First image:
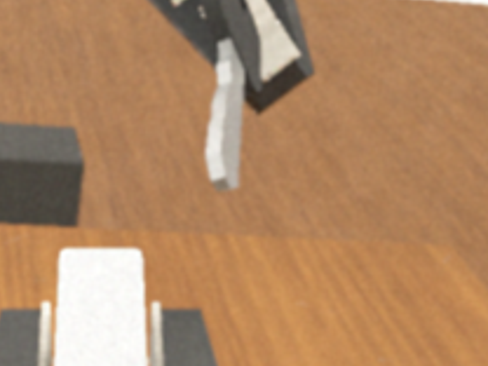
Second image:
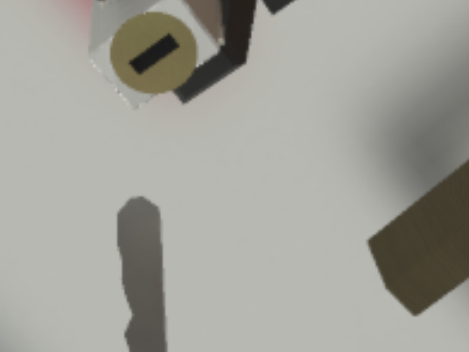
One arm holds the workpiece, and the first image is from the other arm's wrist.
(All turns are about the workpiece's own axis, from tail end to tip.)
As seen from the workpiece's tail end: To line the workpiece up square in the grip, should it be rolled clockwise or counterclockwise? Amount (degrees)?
clockwise, 11.6°
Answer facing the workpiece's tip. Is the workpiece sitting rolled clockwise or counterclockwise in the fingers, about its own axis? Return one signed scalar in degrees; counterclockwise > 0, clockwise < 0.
-11.6
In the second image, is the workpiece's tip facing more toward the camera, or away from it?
away
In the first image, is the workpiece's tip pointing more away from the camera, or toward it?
toward
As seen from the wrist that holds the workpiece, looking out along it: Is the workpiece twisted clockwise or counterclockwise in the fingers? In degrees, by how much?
counterclockwise, 11.6°
